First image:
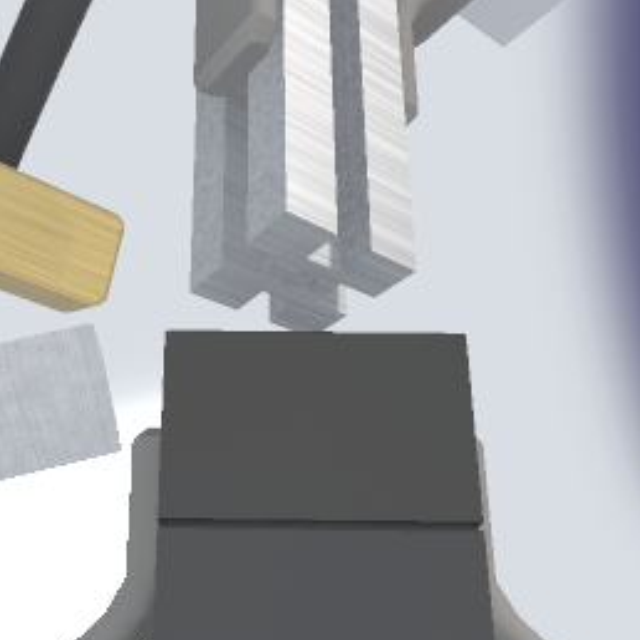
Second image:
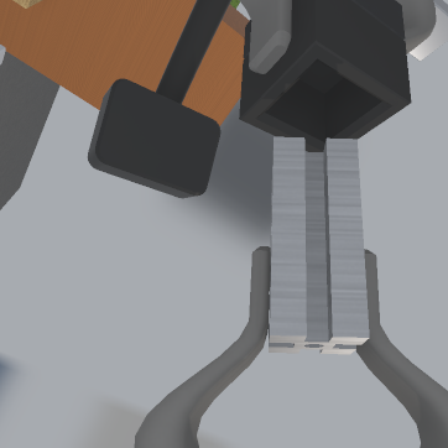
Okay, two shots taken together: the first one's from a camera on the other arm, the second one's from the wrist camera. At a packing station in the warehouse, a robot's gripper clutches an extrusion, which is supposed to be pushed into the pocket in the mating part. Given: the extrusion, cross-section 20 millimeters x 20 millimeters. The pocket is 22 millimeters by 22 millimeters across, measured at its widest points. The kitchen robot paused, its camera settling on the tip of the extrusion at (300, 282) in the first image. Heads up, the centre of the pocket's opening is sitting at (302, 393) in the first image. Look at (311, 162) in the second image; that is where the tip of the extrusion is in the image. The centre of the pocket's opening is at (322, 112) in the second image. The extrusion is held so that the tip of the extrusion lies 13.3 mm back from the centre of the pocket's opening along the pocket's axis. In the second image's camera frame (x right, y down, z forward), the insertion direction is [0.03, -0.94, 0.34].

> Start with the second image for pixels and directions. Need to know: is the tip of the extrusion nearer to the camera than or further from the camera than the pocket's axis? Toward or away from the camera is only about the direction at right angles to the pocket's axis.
further
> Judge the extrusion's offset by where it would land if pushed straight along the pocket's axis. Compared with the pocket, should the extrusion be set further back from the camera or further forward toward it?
Further forward
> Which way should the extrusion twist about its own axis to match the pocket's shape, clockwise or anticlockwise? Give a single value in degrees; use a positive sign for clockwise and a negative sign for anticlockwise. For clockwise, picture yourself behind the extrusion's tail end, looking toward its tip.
34
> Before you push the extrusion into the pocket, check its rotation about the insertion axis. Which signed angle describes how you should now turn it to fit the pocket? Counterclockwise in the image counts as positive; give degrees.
-34°
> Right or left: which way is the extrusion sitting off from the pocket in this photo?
left
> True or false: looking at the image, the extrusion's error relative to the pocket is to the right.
False
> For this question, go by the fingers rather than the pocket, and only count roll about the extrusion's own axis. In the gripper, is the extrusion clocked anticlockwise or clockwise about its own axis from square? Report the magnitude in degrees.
1° clockwise
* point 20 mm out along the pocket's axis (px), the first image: (299, 254)
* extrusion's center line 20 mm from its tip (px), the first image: (297, 152)
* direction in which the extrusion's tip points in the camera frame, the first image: [-0.02, 0.93, -0.36]
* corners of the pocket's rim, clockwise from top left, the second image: (264, 118), (318, 67), (382, 106), (325, 147)
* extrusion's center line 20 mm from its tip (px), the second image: (312, 231)
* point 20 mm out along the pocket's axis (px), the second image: (323, 178)
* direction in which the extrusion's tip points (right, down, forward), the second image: [0.02, -0.94, 0.35]
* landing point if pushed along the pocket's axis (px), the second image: (311, 120)
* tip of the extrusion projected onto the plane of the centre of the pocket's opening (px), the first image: (302, 378)
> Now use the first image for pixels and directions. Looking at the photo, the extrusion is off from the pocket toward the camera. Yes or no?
Yes
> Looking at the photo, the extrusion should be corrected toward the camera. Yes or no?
No
